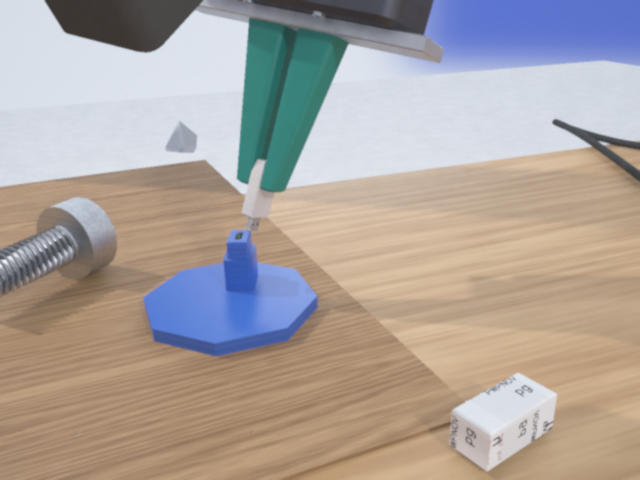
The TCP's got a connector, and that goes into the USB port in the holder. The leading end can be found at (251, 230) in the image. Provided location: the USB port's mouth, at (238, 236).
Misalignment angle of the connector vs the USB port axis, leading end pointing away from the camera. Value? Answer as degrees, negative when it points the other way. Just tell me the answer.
-9

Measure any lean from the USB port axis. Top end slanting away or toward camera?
away

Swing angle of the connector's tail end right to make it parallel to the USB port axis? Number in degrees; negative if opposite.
-17

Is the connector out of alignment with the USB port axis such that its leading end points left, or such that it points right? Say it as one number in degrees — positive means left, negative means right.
17

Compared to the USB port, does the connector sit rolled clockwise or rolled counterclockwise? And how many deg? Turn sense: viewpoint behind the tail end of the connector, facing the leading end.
clockwise, 28 degrees

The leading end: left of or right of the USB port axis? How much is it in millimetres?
right, 6 mm

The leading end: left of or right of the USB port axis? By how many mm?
right, 6 mm

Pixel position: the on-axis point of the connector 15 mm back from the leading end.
(259, 198)

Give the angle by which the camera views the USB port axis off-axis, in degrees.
68 degrees

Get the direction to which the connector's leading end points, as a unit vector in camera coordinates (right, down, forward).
[-0.25, 0.95, 0.19]

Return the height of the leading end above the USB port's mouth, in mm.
2 mm

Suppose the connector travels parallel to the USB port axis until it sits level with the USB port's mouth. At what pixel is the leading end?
(251, 235)

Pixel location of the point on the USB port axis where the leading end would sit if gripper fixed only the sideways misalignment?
(238, 231)
